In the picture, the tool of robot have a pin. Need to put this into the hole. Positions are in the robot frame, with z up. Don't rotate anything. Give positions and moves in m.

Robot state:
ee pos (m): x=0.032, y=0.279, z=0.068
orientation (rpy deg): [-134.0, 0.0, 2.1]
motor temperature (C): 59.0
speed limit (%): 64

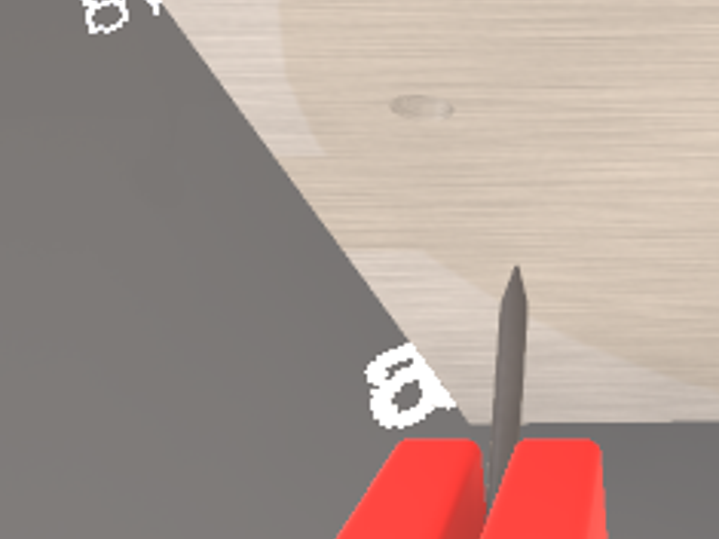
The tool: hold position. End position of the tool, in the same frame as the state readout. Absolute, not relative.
x=0.032, y=0.279, z=0.068
